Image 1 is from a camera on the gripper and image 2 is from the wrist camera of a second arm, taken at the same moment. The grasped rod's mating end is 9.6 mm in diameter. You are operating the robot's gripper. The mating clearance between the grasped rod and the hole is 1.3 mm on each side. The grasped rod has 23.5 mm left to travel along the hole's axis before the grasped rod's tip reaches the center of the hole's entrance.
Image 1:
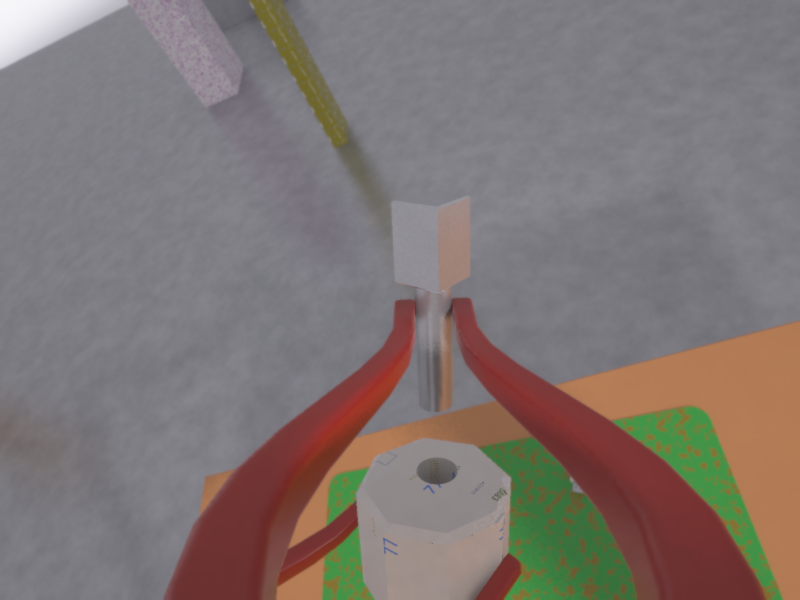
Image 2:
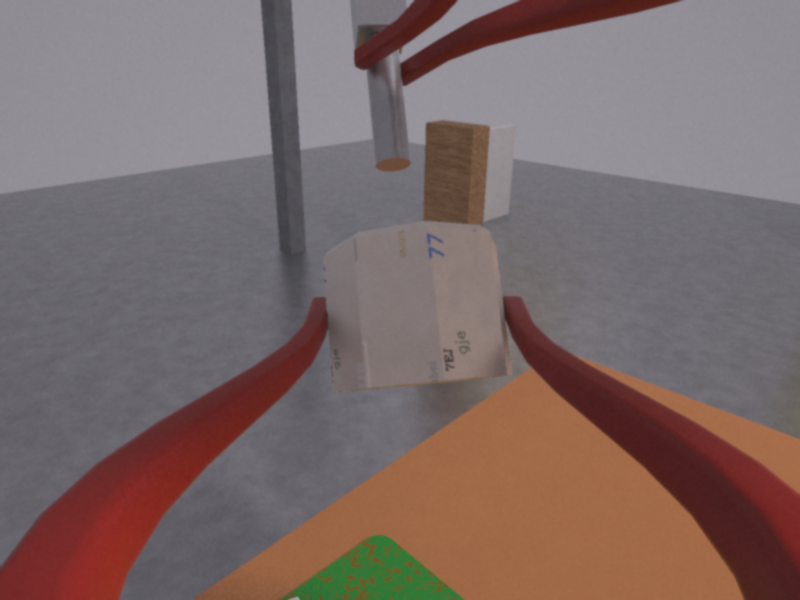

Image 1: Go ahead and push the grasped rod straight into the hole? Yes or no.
Yes. It's lined up and straight, so guide it straight in.

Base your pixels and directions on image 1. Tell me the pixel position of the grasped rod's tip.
(435, 402)

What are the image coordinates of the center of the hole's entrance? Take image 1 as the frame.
(437, 470)

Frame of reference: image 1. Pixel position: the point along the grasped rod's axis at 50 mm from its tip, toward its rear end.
(431, 229)

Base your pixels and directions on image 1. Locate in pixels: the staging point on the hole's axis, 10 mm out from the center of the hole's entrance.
(436, 442)

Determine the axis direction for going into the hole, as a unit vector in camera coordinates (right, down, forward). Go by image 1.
[0.04, 0.92, 0.38]

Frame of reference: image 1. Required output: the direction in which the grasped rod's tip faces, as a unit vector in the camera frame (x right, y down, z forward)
[0.04, 0.92, 0.38]

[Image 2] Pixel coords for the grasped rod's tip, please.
(393, 164)

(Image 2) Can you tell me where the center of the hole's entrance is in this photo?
(401, 249)

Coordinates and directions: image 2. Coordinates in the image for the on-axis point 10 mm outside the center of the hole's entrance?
(397, 212)

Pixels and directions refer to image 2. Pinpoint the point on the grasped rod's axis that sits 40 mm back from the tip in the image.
(379, 29)

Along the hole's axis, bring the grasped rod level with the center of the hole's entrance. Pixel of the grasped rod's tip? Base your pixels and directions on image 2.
(401, 249)

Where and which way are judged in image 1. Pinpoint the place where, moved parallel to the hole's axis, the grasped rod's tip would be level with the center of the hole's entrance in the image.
(437, 470)
